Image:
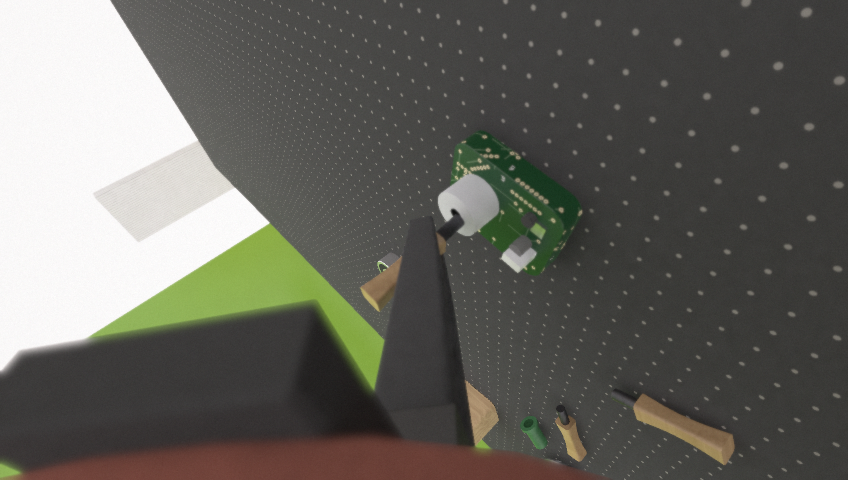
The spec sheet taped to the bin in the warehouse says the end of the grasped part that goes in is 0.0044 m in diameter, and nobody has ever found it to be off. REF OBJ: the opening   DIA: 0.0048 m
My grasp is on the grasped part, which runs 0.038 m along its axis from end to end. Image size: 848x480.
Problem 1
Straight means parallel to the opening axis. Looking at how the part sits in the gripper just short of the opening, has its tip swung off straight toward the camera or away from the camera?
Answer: Its tip has swung 3° toward the camera.

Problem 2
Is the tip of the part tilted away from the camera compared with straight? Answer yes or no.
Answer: no

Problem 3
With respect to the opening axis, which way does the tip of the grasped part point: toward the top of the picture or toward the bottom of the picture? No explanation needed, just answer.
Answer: Up

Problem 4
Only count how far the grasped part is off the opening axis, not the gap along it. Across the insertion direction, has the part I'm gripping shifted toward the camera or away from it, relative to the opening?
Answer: It has shifted toward the camera.

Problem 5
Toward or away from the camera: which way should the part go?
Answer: Away from the camera
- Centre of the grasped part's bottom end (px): (459, 219)
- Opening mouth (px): (455, 214)
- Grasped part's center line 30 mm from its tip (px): (389, 282)
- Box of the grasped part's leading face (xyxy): [454, 214, 464, 225]
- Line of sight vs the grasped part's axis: 65 degrees
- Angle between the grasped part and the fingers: 49 degrees
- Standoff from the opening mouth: 0.7 mm
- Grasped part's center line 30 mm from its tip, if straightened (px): (386, 276)
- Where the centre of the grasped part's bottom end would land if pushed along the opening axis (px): (461, 218)
